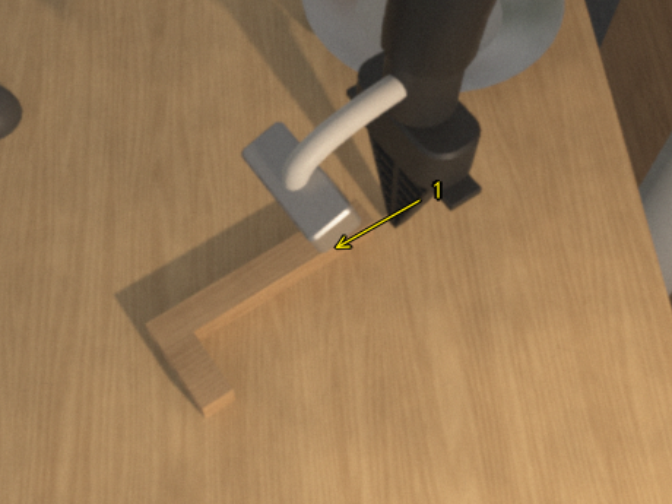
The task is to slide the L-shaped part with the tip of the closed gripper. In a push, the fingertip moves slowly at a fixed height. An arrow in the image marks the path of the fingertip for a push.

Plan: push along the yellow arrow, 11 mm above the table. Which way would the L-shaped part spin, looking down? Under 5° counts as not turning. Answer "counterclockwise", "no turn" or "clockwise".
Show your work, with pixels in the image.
The push goes from (419, 200) to (336, 247).
In the image, it goes mostly left.
The center of mass is at (250, 298).
The push's line passes through the center of mass.
Pushing left, through the center of mass, slides it with almost no turn.
Answer: no turn
